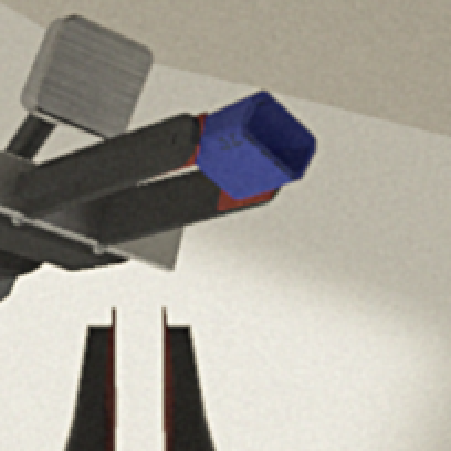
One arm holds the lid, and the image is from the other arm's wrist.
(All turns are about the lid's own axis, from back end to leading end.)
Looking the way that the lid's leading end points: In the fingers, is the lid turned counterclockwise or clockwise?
Counterclockwise
